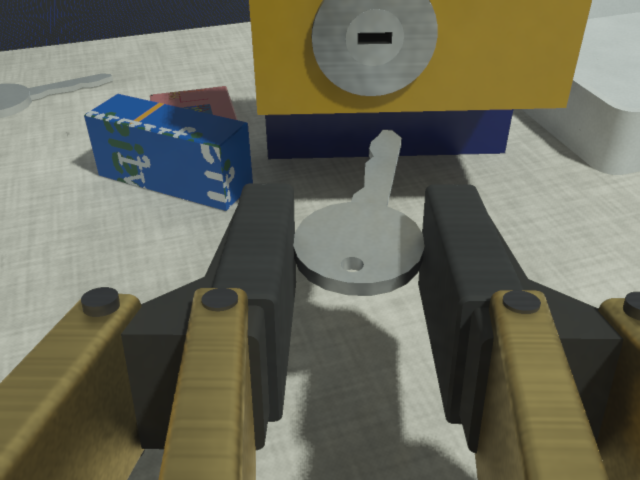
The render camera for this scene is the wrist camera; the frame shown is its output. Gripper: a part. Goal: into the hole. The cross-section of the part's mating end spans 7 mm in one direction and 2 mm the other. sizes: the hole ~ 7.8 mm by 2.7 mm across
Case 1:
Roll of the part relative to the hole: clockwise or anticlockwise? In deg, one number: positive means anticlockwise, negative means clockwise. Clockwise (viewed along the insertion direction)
0
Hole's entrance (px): (374, 38)
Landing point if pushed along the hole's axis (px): (383, 119)

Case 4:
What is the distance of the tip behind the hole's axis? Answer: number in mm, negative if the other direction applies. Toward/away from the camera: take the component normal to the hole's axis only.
+20.2

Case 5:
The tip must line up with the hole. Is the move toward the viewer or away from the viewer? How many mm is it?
20.2 mm toward
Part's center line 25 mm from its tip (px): (372, 193)
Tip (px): (387, 133)

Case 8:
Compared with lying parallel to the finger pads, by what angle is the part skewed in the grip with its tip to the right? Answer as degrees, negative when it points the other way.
+11
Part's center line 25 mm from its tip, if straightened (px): (401, 194)
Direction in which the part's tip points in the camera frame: [0.20, -0.60, 0.77]

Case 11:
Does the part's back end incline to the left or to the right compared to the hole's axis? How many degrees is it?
13 degrees left

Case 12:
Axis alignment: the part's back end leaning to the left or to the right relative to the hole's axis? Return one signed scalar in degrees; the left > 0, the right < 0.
+13
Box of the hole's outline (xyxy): [357, 32, 392, 44]
